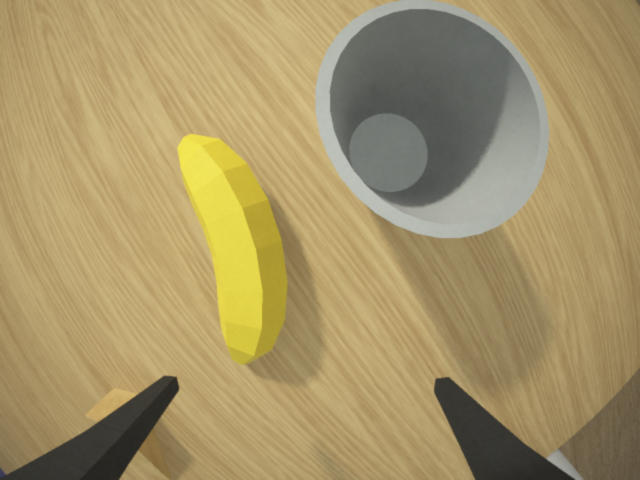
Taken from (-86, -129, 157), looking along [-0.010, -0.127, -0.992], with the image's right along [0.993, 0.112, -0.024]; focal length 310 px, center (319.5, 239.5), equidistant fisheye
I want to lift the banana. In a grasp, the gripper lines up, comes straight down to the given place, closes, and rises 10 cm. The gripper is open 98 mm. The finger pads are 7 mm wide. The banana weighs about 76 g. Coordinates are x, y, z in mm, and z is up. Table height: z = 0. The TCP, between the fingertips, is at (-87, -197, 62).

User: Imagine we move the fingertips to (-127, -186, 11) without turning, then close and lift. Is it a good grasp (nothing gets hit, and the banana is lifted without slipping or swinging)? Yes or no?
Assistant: Yes

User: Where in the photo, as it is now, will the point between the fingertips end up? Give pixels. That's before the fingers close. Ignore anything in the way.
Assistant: (234, 304)

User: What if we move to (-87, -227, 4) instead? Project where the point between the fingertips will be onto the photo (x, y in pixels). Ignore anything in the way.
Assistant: (305, 376)

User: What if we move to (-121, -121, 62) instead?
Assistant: (218, 165)
